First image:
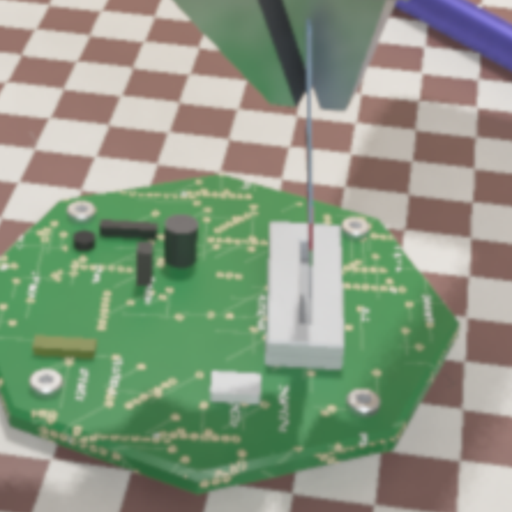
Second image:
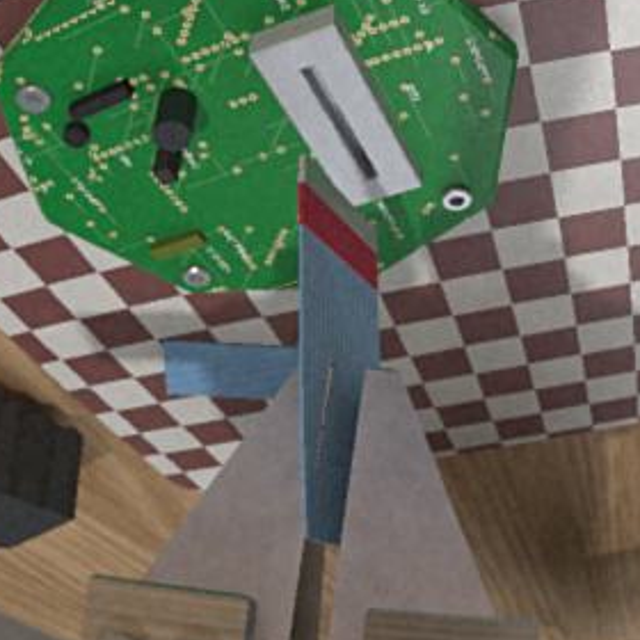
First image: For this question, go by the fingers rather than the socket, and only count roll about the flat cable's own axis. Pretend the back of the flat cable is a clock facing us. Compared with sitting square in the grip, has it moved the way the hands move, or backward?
It has moved backward, 20°.

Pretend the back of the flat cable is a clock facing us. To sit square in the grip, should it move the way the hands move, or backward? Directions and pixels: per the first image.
It should move the way the hands move, 20°.

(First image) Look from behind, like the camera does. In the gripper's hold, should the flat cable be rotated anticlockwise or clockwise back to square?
It should be rotated clockwise by 20 degrees.

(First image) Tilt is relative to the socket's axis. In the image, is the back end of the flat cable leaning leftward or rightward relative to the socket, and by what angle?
Leftward, 4°

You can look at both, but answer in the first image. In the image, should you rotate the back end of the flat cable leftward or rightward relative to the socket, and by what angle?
Rightward, 4°

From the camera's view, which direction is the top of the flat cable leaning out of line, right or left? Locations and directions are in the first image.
Left

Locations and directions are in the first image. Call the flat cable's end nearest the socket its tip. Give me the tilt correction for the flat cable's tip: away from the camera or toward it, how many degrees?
Toward the camera, 12°

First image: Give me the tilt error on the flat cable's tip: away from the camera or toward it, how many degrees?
Away from the camera, 12°

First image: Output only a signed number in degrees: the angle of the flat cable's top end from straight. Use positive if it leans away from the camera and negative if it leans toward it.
-12
